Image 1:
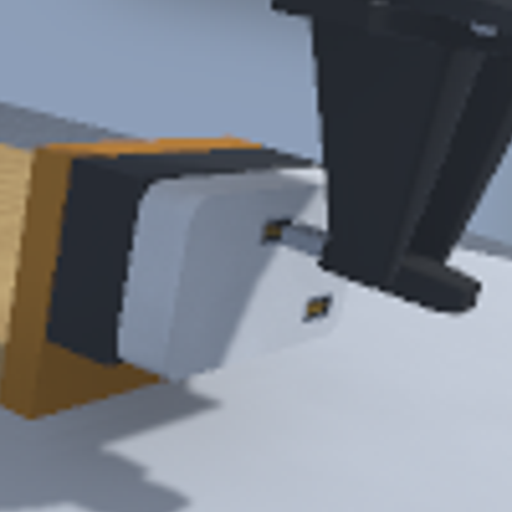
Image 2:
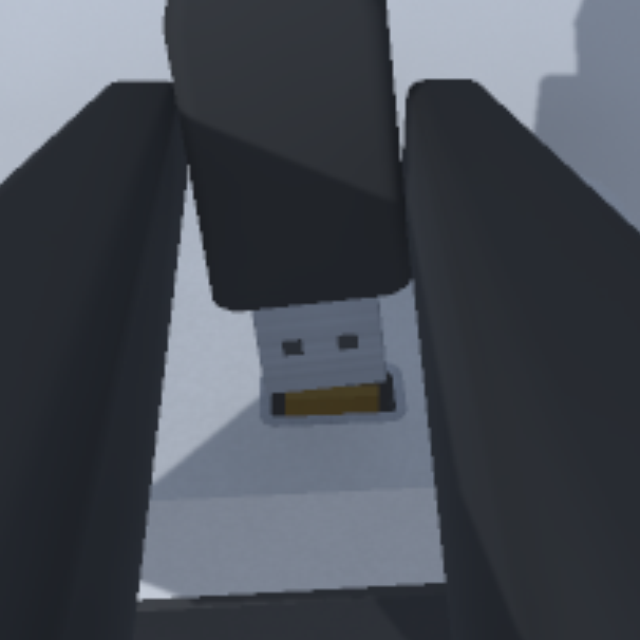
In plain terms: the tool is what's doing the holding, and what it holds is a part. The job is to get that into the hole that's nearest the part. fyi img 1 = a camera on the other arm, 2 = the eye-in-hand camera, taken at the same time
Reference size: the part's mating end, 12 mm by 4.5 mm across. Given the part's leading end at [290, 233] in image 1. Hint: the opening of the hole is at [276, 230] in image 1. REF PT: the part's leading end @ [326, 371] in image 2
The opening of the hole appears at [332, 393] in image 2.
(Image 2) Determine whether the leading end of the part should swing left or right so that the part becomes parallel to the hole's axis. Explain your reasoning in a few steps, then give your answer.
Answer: Leading end at [326, 371]
30 mm back along its center line: [290, 115]
If it were straight, that would be at [331, 123]
The difference has a component of 41.3 px left
At about 11.34 px/mm, that's 41.3 / 11.34 = 3.6 mm
Its tail end leans asin(3.6 / 30) = 7° that way, so its leading end points right
Answer: left

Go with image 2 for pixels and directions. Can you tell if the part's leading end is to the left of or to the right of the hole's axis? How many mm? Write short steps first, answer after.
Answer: Leading end at [326, 371], hole at [332, 393]
Gap along the axis ≈ 3.5 mm
Pushed straight in, it lands at [325, 396]
Its miss has a component of 6.9 px left
Scale that way ≈ 9.93 px/mm
Offset = 6.9 / 9.93 = 0.7 mm
Answer: 0.7 mm left

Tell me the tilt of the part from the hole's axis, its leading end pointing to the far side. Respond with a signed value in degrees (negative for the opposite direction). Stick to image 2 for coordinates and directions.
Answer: -3
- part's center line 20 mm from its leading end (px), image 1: [364, 259]
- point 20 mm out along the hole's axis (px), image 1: [347, 254]
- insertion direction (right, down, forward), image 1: [-0.76, -0.32, 0.56]
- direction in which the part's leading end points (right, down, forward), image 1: [-0.82, -0.35, 0.45]
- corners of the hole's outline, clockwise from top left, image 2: [270, 376], [391, 371], [396, 412], [270, 417]
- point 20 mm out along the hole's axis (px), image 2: [336, 240]
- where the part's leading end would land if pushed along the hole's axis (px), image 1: [278, 229]

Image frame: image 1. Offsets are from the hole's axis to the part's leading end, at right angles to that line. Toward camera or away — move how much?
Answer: 0.6 mm toward the camera.

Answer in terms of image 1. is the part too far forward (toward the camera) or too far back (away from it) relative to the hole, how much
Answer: too far back, 0.6 mm
